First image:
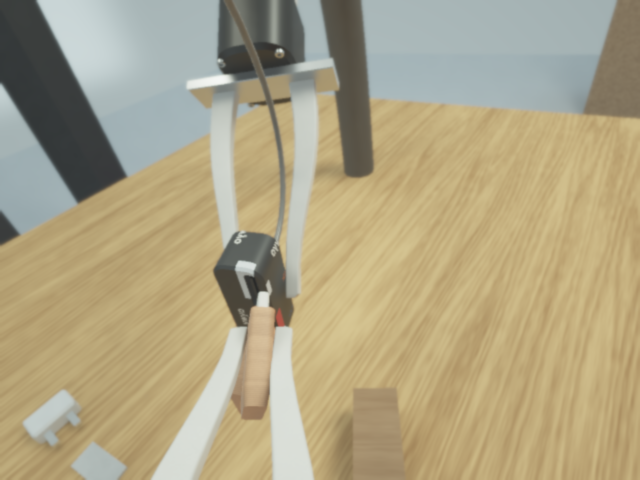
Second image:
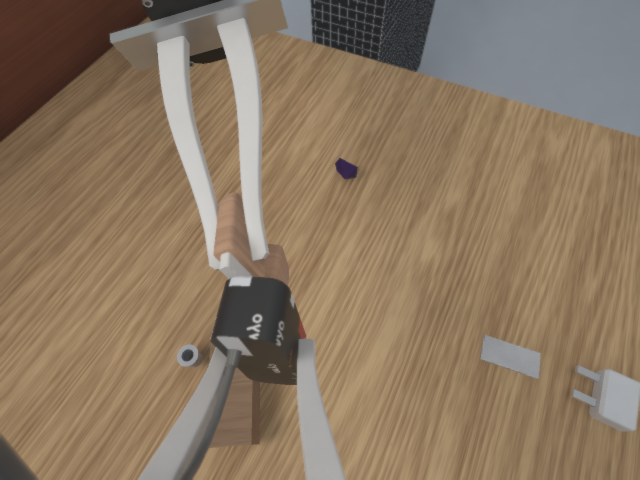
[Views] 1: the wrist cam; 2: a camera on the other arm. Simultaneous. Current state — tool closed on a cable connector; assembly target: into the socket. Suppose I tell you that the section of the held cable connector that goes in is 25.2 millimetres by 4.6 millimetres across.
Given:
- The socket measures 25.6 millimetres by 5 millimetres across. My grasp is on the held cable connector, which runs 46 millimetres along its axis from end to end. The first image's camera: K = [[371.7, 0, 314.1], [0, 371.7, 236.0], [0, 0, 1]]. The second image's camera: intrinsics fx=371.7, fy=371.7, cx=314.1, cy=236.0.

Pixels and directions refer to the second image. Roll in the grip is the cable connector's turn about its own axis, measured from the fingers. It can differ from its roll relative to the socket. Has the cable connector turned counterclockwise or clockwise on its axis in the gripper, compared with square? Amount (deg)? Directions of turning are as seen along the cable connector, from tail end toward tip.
Clockwise, 11°
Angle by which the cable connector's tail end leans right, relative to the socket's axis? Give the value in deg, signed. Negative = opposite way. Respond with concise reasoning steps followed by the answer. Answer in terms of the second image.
Tip at (239, 283)
30 mm back along its center line: (242, 233)
If it were straight, that would be at (253, 225)
The difference has a component of 9.9 px left
At about 2.14 px/mm, that's 9.9 / 2.14 = 4.6 mm
Its tail end leans asin(4.6 / 30) = 9° that way, so its tip points right
=> -9
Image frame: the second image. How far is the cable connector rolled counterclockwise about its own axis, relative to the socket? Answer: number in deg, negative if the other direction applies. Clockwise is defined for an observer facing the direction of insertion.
-18
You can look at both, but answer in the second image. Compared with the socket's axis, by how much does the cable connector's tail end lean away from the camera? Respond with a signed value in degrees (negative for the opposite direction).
14
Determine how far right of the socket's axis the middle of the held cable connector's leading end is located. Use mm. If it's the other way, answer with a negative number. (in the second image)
-4.1
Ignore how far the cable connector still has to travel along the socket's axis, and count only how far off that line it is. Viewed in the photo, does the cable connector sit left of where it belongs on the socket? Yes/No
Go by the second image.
Yes
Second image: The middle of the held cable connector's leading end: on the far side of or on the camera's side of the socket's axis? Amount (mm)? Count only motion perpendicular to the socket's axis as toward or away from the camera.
Far side, 2.8 mm
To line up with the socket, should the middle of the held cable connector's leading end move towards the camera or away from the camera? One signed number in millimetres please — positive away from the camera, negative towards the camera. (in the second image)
-2.8
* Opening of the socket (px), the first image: (254, 293)
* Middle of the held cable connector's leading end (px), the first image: (261, 304)
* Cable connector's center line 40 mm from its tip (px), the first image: (254, 396)
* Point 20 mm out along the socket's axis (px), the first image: (239, 330)
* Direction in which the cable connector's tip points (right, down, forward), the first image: [-0.01, -0.81, 0.59]
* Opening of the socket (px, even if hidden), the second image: (247, 293)
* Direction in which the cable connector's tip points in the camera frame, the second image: [0.11, 0.71, -0.70]
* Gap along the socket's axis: 4.7 mm
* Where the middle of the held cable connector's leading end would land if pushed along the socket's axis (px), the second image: (237, 293)
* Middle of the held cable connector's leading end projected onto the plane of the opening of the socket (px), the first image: (265, 296)
